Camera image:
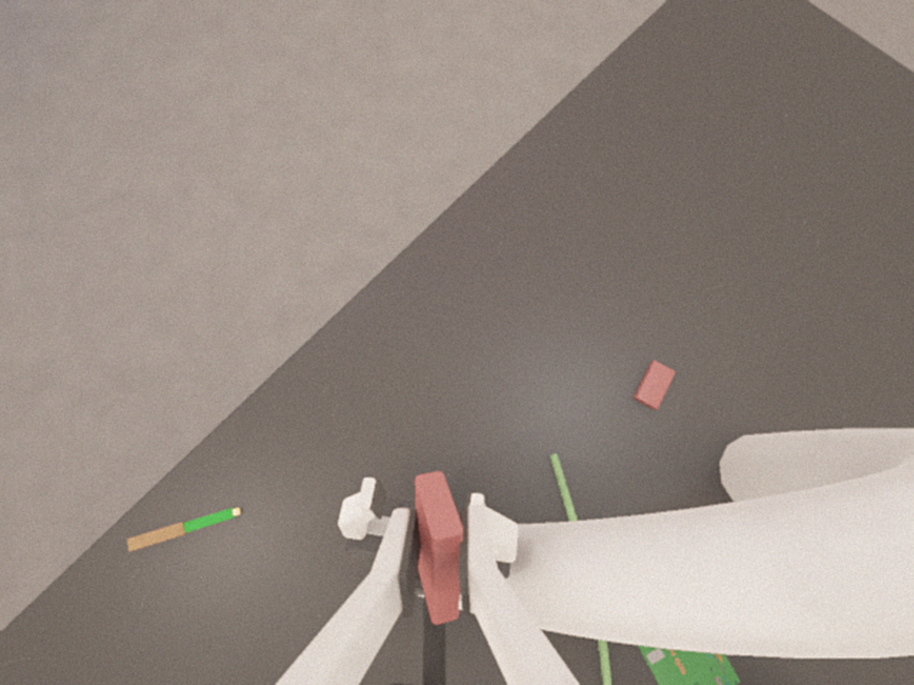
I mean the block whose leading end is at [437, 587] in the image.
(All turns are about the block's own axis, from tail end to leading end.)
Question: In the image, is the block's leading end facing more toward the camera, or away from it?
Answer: away

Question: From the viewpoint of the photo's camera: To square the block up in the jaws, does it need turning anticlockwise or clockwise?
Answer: clockwise

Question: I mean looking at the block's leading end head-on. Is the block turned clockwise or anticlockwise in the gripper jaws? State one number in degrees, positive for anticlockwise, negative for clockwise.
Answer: -17
